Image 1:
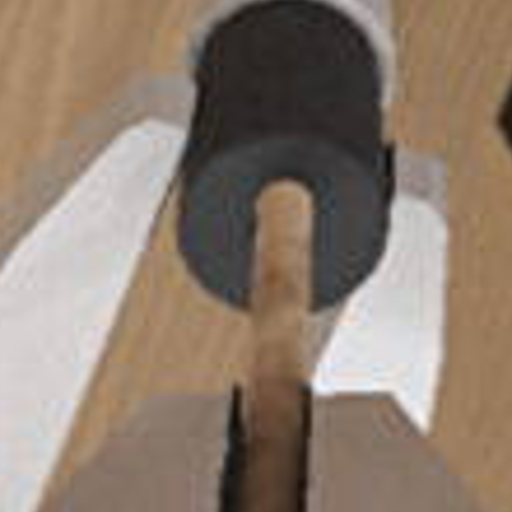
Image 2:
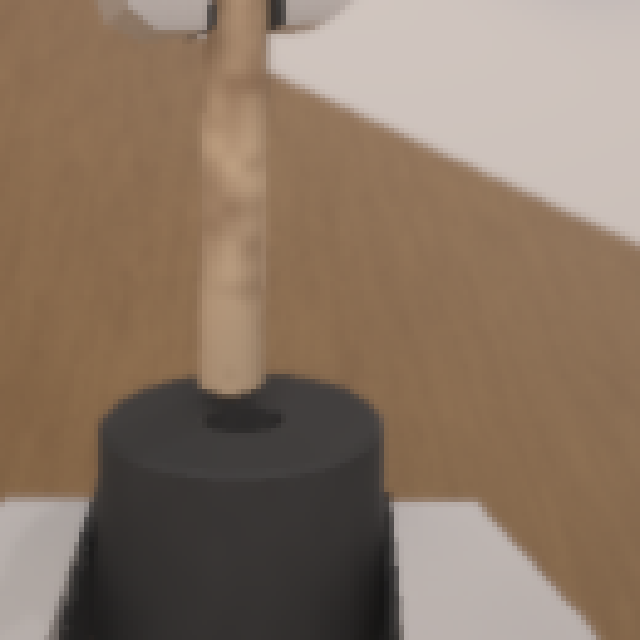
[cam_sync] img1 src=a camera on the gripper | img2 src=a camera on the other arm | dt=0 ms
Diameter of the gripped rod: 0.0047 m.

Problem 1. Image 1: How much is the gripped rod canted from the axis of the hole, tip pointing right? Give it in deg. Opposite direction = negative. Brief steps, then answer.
Tip at [285, 200]
20 mm back along its center line: [275, 388]
If it were straight, that would be at [280, 380]
The difference has a component of 4.1 px left
At about 13.04 px/mm, that's 4.1 / 13.04 = 0.3 mm
Its tail end leans asin(0.3 / 20) = 1° that way, so its tip points right
Answer: 1

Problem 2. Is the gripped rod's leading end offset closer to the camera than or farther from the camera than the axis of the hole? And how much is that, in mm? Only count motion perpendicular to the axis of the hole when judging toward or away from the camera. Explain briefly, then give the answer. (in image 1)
Image 1: tip at [285, 200], hole at [282, 229]
Image 2: tip at [230, 385], hole at [242, 417]
Let g be the gap along the axis, d the offset away from image 1's camera, and s the offset to the right in image 1
s ≈ 0.2 mm
In image 1 it looks -2.3 mm out along the axis: 0.64 g + 0.77 d = -2.3
In image 2 it looks 2.0 mm out along the axis: 0.95 g - 0.3 d + 0.09 s = 2.0
Solving: g = 0.9 mm, d = -3.7 mm
Answer: Closer, 3.7 mm

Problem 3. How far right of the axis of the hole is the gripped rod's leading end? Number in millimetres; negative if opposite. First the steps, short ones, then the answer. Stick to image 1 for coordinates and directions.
Tip at [285, 200], hole at [282, 229]
Gap along the axis ≈ 0.9 mm
Pushed straight in, it lands at [285, 193]
Its miss has a component of 1.7 px right
Scale that way ≈ 11.05 px/mm
Offset = 1.7 / 11.05 = 0.2 mm
Answer: 0.2
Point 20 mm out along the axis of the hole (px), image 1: [277, 411]
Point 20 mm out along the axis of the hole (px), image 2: [248, 115]
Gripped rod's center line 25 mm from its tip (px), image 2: [236, 25]
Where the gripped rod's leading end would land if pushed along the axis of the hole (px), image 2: [230, 399]

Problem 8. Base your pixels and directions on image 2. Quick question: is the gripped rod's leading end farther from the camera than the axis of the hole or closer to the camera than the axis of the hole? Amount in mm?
Farther, 3.7 mm

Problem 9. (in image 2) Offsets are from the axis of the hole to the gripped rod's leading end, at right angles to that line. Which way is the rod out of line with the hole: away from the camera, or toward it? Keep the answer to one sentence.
It is out of line away from the camera.

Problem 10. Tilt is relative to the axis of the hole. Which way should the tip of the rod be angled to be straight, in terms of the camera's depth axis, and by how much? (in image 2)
Toward the camera, 2°
